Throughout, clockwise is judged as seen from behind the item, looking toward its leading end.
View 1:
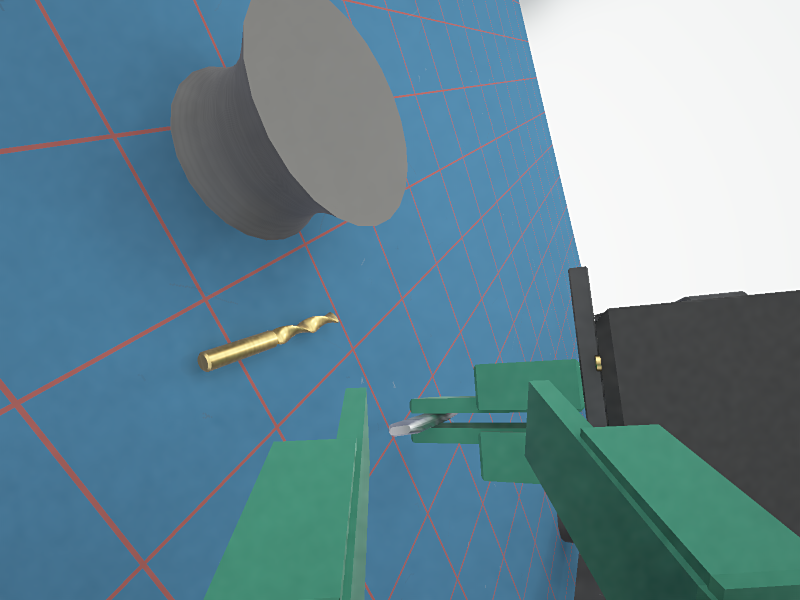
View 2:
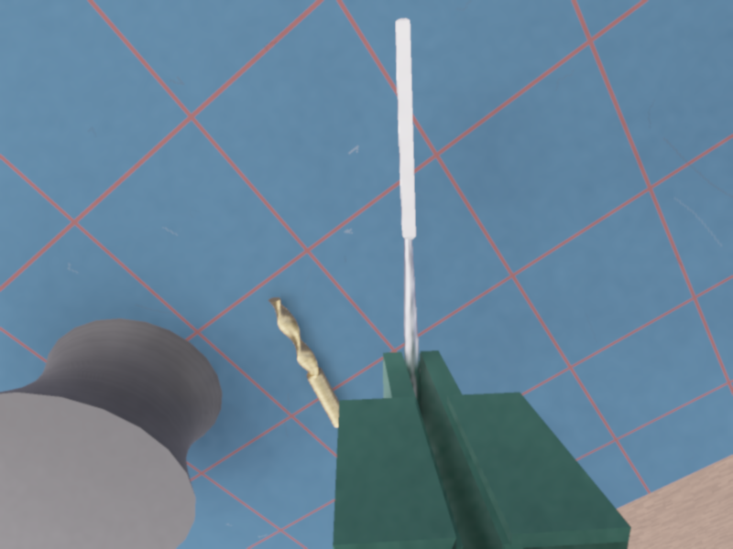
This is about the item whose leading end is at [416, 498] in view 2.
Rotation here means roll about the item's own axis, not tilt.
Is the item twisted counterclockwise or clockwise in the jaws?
Clockwise
